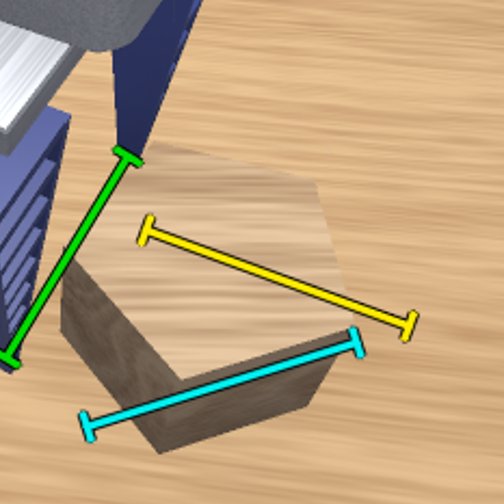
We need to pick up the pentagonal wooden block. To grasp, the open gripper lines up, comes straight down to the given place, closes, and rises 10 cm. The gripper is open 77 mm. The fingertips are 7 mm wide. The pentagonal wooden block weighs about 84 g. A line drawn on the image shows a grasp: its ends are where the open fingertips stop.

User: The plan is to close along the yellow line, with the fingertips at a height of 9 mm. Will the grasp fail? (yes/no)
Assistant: yes
